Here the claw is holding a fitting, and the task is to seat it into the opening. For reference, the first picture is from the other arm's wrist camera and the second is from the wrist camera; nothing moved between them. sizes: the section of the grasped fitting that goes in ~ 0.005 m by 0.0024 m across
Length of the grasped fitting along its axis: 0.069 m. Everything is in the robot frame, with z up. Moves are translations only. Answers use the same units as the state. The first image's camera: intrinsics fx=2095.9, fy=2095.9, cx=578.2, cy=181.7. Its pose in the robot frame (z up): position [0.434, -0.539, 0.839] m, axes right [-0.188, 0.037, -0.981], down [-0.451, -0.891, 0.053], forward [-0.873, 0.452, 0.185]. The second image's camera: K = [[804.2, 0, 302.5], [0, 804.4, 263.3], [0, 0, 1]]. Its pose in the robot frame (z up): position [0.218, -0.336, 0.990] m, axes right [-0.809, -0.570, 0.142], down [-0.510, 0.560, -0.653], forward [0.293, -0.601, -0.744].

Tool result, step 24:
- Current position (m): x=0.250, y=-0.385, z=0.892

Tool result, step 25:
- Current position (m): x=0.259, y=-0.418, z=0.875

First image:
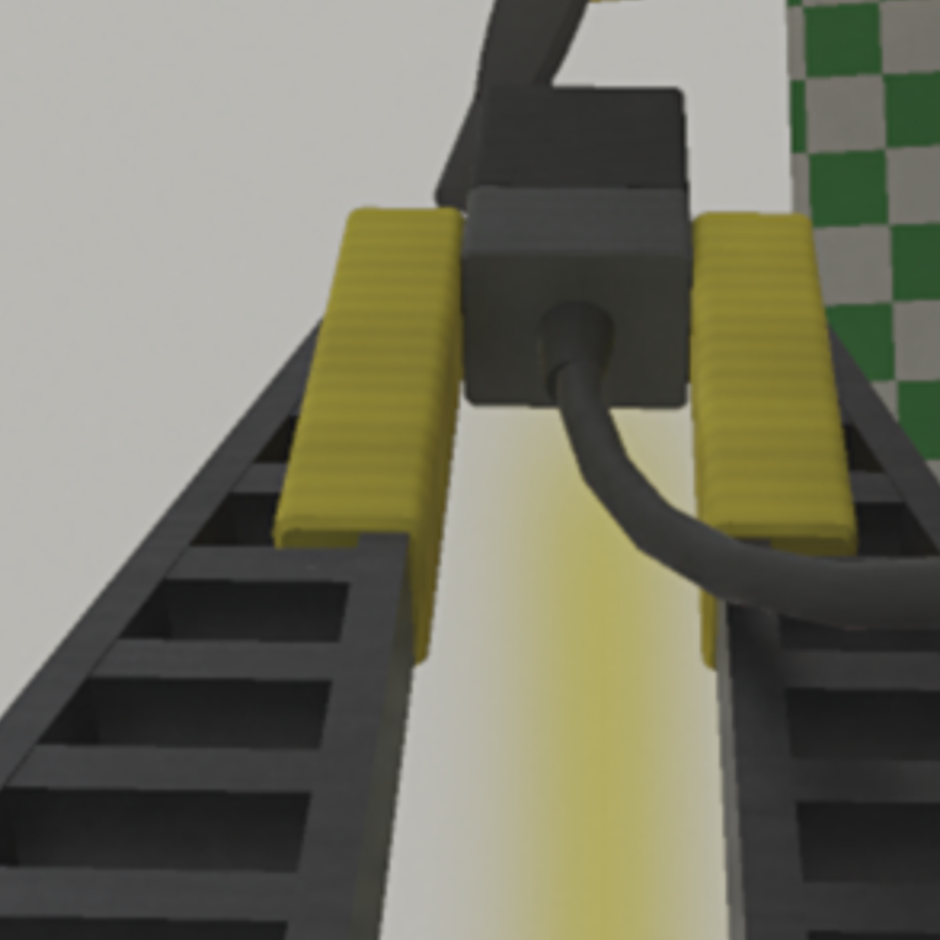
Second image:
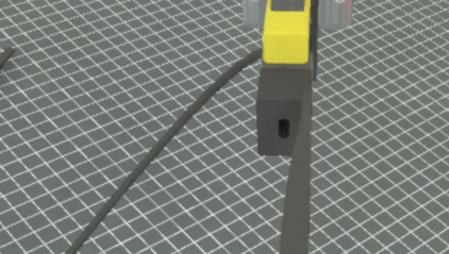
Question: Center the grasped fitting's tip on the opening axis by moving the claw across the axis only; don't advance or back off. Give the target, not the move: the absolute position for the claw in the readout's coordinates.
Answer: x=0.262, y=-0.415, z=0.865
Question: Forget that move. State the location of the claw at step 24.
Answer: x=0.250, y=-0.385, z=0.892
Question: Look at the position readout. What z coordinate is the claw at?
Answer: 0.875 m
